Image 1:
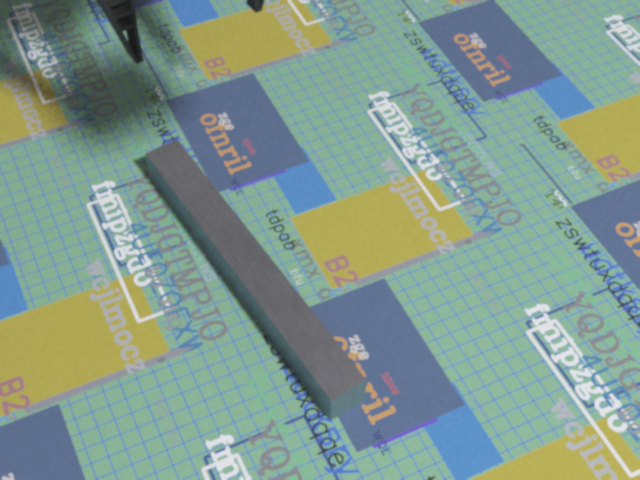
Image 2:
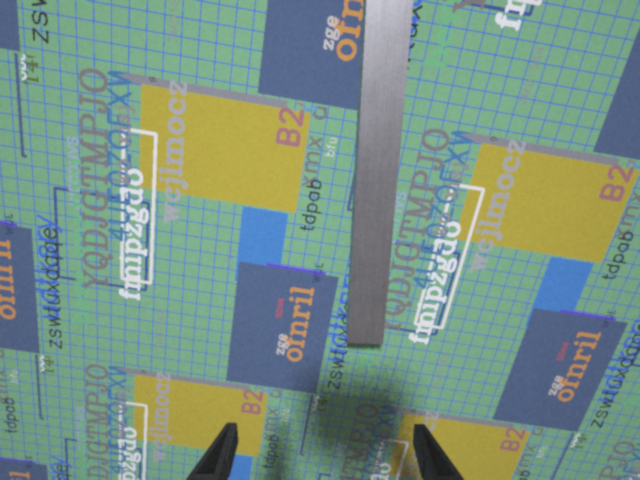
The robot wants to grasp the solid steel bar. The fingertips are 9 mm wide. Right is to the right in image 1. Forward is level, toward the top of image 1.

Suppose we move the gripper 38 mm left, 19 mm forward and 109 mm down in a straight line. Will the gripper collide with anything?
Yes
